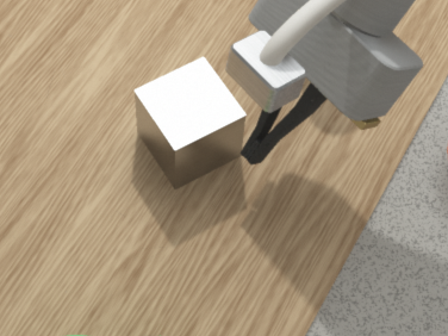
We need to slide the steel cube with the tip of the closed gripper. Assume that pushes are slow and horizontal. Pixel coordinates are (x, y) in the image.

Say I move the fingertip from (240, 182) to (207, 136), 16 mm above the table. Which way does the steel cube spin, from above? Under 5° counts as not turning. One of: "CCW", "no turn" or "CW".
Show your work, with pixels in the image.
In the image, it goes mostly up.
The center of mass is at (189, 124). Projected to the push's height, it's at (189, 133).
The push's line passes right of the center of mass.
Pushing up, right of the center of mass, turns it counterclockwise.
Answer: CCW
